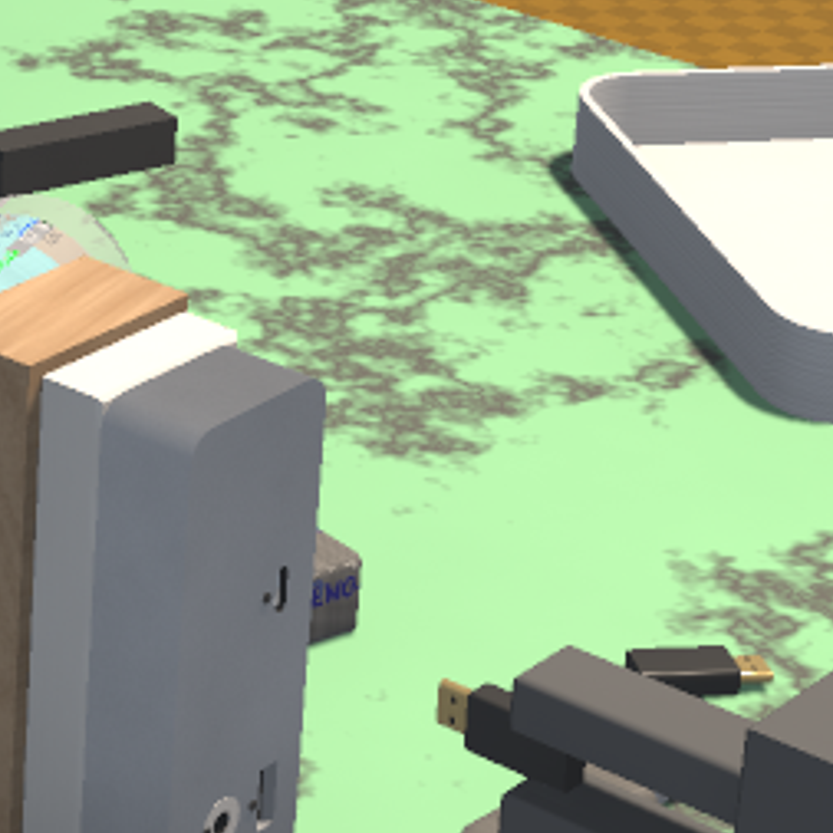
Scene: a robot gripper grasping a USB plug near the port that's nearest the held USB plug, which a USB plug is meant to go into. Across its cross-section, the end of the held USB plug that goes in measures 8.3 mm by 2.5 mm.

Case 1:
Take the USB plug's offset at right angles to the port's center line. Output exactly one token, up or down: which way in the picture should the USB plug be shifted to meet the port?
up
